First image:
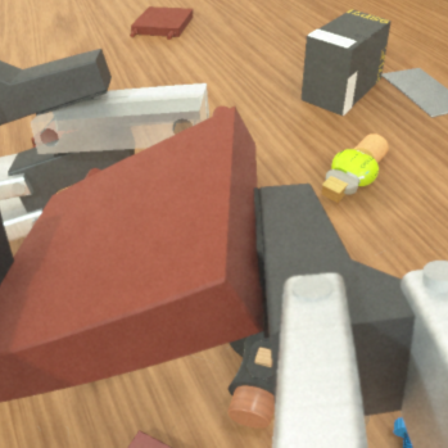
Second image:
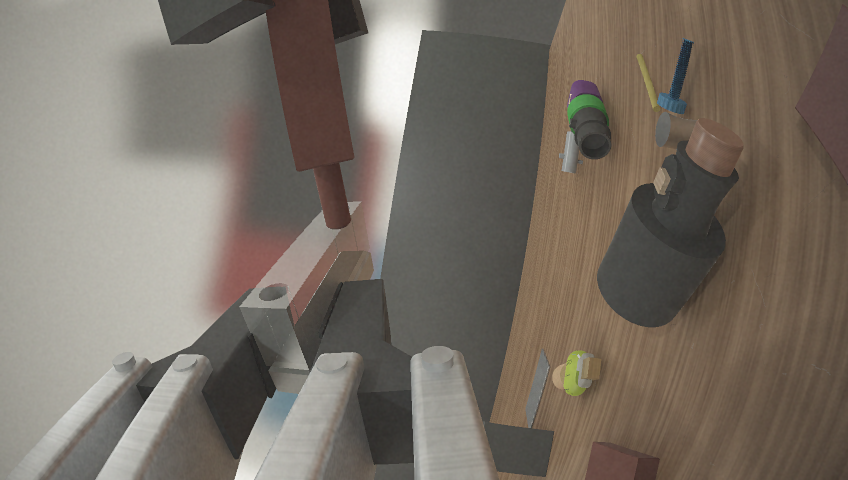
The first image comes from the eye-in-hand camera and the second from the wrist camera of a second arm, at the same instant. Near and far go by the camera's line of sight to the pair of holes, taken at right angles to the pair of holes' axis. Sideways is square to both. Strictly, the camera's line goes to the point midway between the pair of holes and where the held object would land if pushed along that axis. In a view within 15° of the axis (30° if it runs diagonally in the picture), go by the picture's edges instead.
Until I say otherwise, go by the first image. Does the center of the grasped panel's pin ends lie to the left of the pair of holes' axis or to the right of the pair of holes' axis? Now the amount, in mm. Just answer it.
12.5 mm right
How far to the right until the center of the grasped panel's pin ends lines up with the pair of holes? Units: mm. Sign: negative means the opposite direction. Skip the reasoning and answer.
-12.5
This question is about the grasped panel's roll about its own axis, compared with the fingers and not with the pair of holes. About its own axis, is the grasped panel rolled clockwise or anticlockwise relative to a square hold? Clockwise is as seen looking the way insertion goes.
anticlockwise
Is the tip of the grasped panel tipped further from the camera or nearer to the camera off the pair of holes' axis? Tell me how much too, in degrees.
1° further
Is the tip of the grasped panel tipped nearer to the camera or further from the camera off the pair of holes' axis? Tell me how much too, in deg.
1° further
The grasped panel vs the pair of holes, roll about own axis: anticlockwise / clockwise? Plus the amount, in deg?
23° anticlockwise
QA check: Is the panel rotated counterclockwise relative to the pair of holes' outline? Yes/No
Yes
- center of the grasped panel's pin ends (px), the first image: (156, 146)
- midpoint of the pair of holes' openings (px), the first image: (113, 133)
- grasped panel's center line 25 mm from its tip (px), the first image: (138, 192)
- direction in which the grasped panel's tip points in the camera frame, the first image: [-0.01, -0.42, 0.91]
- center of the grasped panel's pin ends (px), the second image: (333, 197)
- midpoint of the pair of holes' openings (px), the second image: (311, 242)
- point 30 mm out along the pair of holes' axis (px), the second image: (283, 114)
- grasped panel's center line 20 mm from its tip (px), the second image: (317, 120)
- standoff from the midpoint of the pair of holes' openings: 5.9 mm
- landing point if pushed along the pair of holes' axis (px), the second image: (337, 218)
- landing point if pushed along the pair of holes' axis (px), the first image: (160, 137)
